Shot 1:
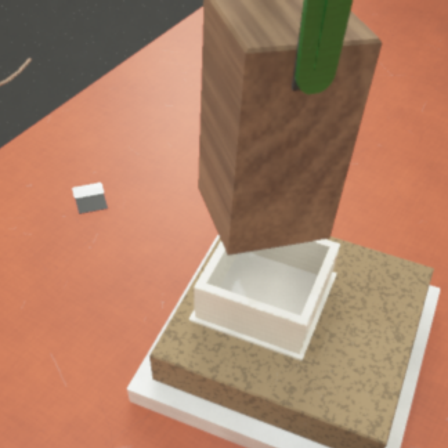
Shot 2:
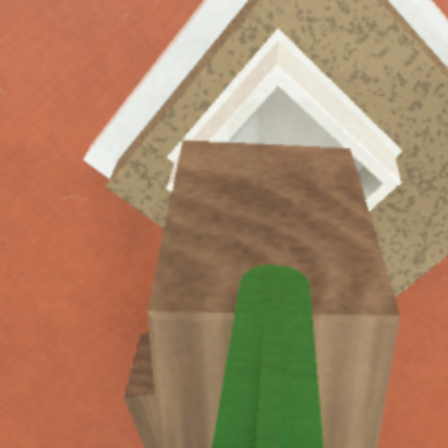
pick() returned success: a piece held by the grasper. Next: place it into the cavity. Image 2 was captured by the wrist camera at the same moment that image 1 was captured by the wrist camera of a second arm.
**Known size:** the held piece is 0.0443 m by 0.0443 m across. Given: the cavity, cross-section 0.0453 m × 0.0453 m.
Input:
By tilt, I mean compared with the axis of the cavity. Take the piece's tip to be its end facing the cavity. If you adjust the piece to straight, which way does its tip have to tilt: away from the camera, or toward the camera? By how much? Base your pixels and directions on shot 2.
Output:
Toward the camera, 4 degrees

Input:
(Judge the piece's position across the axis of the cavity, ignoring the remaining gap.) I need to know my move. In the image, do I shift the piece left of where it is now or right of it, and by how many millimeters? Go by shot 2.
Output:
Right of it, 5 mm

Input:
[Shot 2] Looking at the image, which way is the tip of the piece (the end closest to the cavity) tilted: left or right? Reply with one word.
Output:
left

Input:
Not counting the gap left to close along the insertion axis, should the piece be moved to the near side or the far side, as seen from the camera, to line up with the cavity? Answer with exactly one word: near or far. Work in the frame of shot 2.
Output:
far
